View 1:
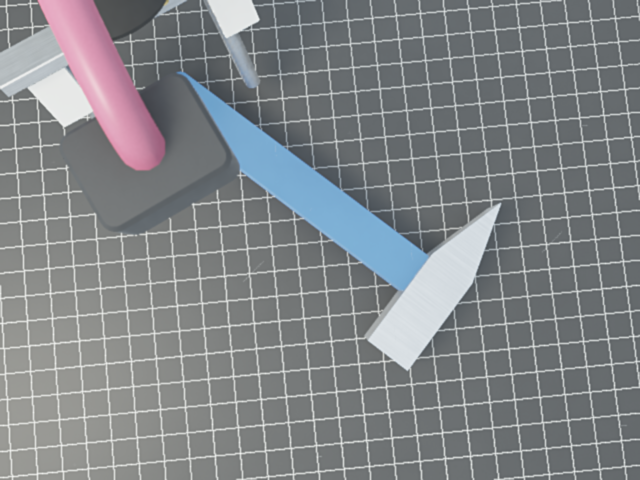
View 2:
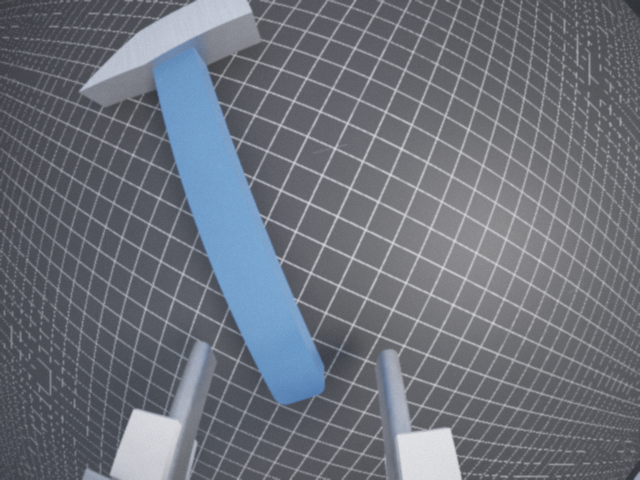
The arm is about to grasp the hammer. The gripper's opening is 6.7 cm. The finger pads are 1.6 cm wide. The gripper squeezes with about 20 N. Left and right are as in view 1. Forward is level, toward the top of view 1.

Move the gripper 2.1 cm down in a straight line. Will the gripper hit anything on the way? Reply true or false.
true
